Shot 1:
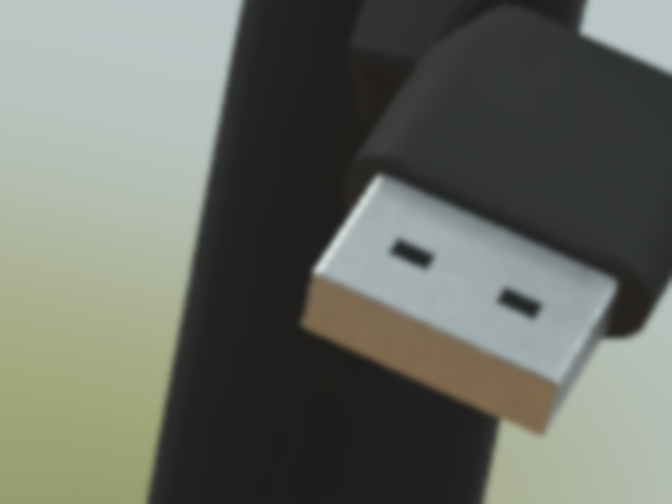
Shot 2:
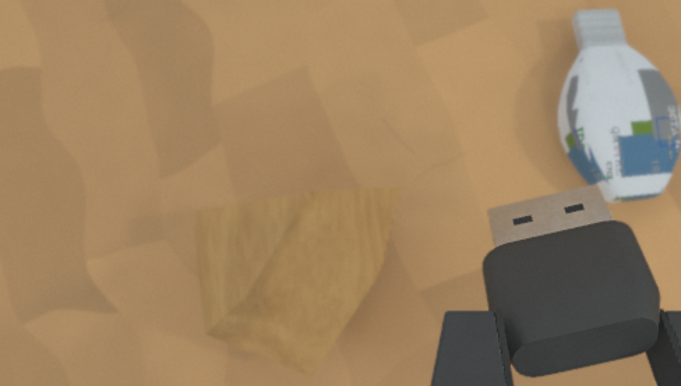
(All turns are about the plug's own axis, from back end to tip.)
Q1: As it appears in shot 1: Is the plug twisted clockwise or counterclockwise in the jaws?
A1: Clockwise

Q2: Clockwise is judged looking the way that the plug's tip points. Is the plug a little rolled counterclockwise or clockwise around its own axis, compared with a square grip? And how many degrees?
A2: Counterclockwise, 17°

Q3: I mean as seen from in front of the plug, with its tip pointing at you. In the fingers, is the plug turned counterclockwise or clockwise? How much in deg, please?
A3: Clockwise, 17°
